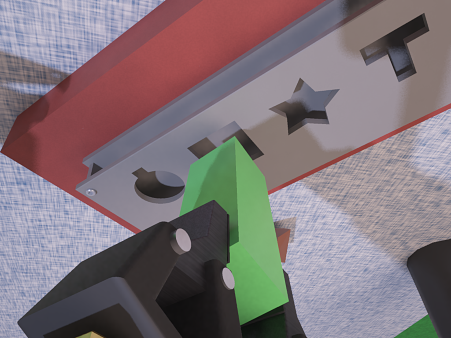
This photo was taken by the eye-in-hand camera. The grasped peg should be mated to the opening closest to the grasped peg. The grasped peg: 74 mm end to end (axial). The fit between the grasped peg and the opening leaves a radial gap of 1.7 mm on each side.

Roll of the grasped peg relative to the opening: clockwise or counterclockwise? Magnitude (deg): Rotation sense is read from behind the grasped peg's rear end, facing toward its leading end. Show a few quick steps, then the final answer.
Across its leading end, its midline runs from [206, 184] to [250, 157]
Matched to the opening, that would run from [206, 184] to [250, 157]
So it's rolled about 0°
Final answer: 0°

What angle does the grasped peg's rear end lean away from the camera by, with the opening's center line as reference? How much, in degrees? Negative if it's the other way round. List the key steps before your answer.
If it were straight, the grasped peg would be seen about 47° from end-on
It's seen about 26° from end-on
Its rear end leans 47 - 26 = 21° toward the camera, so its leading end points away from the camera
Final answer: -21

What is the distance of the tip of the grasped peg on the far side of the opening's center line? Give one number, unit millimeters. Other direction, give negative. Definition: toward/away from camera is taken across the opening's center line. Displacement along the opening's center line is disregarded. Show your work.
Leading end at [227, 170], opening at [226, 151]
Gap along the axis ≈ 16.5 mm
Pushed straight in, it lands at [224, 145]
Its miss has a component of 5.8 px toward the camera
Scale that way ≈ 1.52 px/mm
Offset = 5.8 / 1.52 = 3.8 mm
Final answer: -3.8

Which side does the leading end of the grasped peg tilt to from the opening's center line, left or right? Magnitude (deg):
Right, 3°
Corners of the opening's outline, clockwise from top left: [186, 148], [234, 120], [264, 154], [219, 178]
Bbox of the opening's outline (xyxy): [186, 120, 264, 178]
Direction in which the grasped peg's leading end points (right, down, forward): [0.01, -0.43, 0.90]
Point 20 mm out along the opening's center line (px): [230, 182]
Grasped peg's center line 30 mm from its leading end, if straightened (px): [234, 226]
